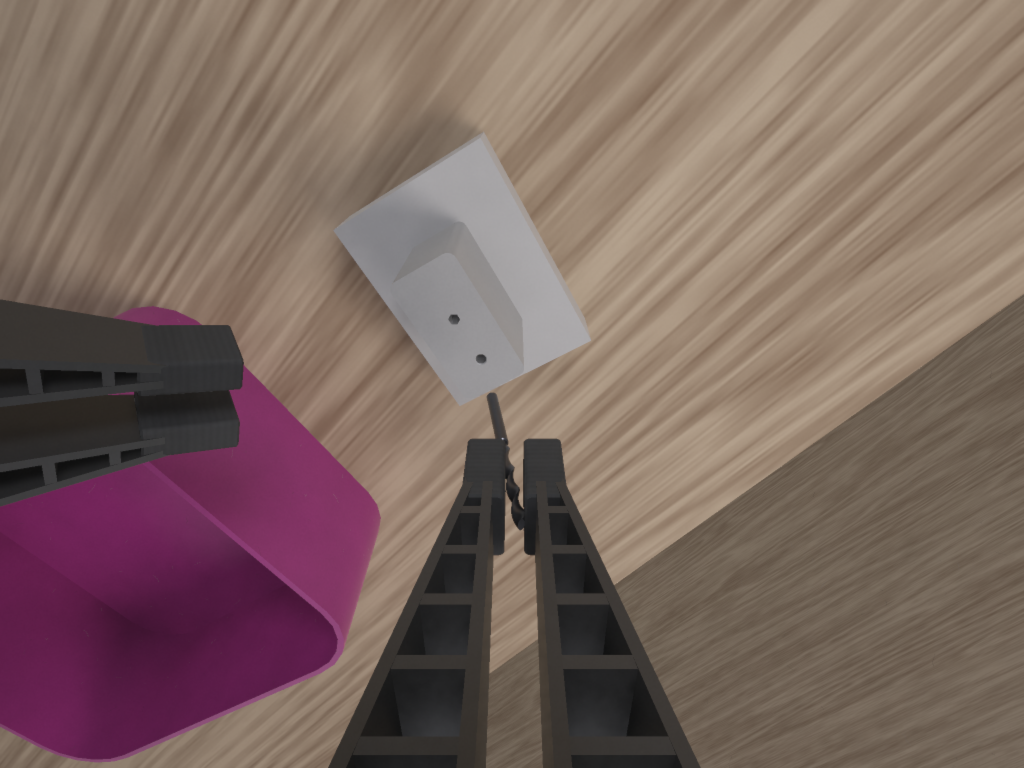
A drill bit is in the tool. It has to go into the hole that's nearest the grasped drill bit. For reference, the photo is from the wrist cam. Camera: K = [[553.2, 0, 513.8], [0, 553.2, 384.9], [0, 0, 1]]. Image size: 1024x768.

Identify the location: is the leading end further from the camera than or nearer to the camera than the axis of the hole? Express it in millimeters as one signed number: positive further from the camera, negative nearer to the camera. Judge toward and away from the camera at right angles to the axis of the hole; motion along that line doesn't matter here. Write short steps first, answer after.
Leading end at [491, 396], hole at [480, 359]
Gap along the axis ≈ 18.0 mm
Pushed straight in, it lands at [493, 367]
Its miss has a component of 6.5 px further from the camera
Scale that way ≈ 2.85 px/mm
Offset = 6.5 / 2.85 = 2.3 mm
Answer: 2.3

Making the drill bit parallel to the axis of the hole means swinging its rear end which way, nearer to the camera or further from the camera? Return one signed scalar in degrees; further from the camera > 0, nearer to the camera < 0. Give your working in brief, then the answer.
Leading end at [491, 396]
50 mm back along its center line: [519, 516]
If it were straight, that would be at [483, 519]
The difference has a component of 3.7 px nearer to the camera
At about 3.67 px/mm, that's 3.7 / 3.67 = 1.0 mm
Its rear end leans asin(1.0 / 50) = 1° that way, so its leading end points further from the camera
Answer: 1

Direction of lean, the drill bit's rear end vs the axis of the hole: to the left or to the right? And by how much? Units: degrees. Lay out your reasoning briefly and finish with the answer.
Leading end at [491, 396]
50 mm back along its center line: [519, 516]
If it were straight, that would be at [483, 519]
The difference has a component of 35.7 px to the right
At about 4.84 px/mm, that's 35.7 / 4.84 = 7.4 mm
Its rear end leans asin(7.4 / 50) = 9° that way, so its leading end points to the left
Answer: right, 9°

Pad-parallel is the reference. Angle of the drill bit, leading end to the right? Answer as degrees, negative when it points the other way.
-9
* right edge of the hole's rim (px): [486, 359]
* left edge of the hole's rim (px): [475, 358]
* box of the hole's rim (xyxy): [475, 354, 486, 364]
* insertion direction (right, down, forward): [0.00, -0.49, 0.87]
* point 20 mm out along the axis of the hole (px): [477, 391]
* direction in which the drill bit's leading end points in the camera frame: [-0.15, -0.48, 0.86]
